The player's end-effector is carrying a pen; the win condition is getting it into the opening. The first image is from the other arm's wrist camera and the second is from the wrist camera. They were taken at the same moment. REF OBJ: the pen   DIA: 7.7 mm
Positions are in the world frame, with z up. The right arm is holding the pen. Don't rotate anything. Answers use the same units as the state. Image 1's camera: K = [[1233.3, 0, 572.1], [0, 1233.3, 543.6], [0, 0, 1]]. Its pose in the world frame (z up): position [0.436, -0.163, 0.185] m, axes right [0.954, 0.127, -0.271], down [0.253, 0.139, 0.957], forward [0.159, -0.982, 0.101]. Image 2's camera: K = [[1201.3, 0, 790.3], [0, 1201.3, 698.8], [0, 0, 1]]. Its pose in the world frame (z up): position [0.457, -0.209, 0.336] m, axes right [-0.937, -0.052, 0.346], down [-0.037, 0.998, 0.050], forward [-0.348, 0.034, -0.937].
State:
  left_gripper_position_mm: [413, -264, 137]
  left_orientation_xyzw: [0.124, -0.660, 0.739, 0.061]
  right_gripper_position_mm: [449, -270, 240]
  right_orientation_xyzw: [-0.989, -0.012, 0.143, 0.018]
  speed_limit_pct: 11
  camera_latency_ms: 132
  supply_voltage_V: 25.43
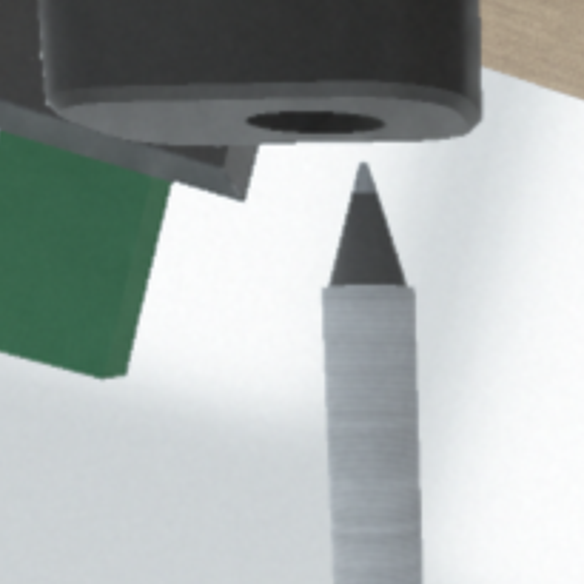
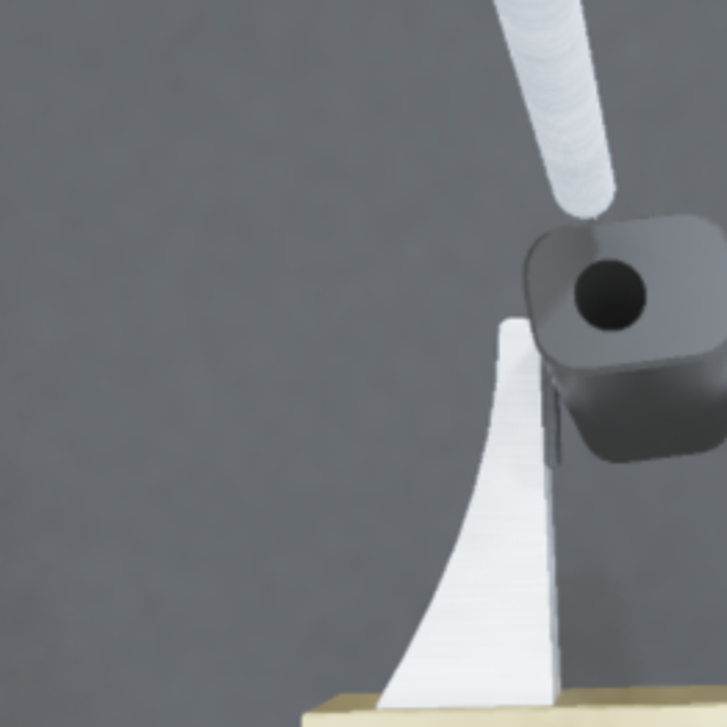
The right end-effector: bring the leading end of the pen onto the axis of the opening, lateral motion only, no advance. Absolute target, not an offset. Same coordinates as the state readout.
[446, -260, 241]
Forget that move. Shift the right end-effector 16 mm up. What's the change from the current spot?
[0, 0, 16]
